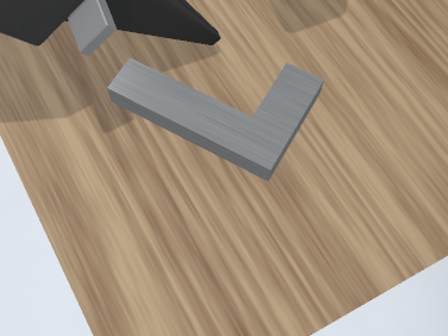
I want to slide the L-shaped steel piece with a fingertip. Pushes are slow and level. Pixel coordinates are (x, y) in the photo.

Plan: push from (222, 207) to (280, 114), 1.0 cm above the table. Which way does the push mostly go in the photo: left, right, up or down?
up

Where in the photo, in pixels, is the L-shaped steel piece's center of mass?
(222, 114)

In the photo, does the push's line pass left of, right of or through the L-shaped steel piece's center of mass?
Right of it

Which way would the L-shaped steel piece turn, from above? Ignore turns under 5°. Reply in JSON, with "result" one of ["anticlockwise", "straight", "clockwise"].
{"result": "anticlockwise"}
